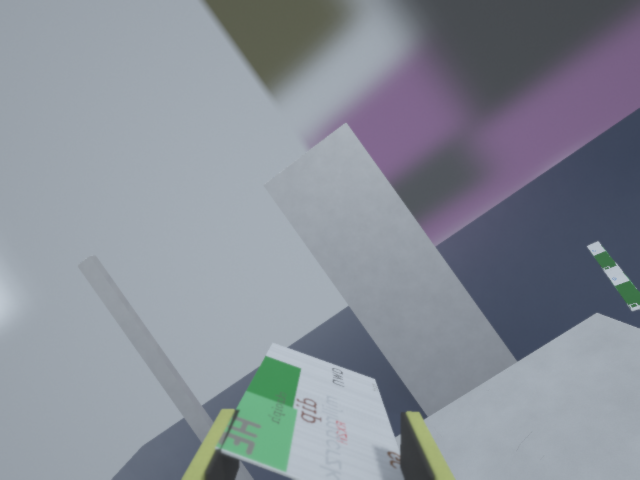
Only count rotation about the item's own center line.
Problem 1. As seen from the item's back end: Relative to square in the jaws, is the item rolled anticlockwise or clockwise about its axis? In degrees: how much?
clockwise, 19 degrees

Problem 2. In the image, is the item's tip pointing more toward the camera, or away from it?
away

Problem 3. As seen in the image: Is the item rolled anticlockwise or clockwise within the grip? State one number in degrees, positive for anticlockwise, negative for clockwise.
-19
